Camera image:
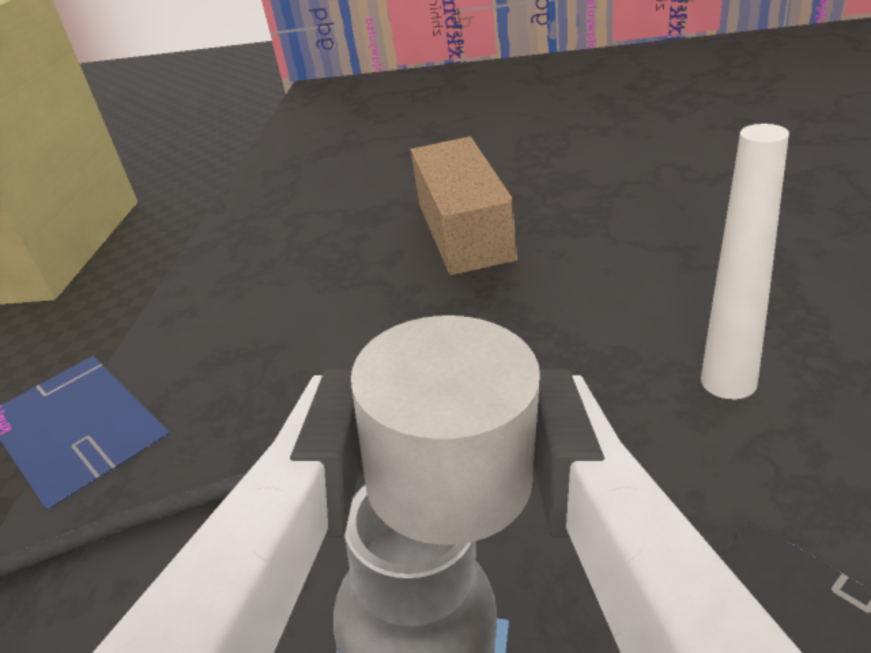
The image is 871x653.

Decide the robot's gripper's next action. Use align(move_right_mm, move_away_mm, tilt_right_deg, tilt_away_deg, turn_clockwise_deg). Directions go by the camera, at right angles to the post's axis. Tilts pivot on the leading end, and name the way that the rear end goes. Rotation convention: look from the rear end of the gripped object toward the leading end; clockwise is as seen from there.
align(-8.5, 2.7, 1, -1, 0)

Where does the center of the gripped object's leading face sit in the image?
(448, 475)

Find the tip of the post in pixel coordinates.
(410, 517)

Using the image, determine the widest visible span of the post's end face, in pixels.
128

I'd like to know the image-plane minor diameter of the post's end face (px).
104

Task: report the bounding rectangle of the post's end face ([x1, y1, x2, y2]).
[347, 468, 474, 573]

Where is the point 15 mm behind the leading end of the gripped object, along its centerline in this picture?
(447, 423)

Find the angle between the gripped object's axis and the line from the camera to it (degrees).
41

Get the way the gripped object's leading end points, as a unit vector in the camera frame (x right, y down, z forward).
[0.02, 0.80, 0.60]

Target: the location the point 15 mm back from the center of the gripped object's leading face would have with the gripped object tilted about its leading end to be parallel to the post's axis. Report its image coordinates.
(449, 425)

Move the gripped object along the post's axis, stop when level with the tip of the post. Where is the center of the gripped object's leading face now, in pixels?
(448, 526)

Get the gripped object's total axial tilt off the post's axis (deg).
2
